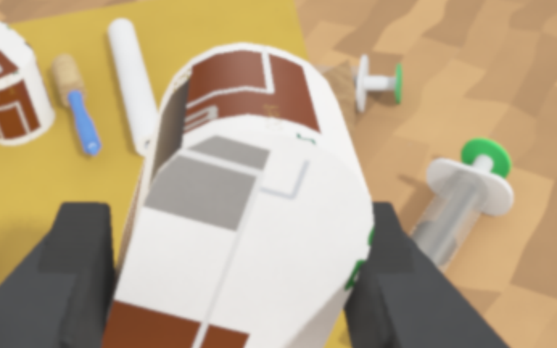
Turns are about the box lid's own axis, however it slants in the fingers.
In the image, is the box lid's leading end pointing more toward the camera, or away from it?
Away

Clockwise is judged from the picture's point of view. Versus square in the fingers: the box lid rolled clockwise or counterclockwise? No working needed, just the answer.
Clockwise

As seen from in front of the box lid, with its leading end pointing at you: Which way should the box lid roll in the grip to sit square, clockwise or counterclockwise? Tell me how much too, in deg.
Clockwise, 17°
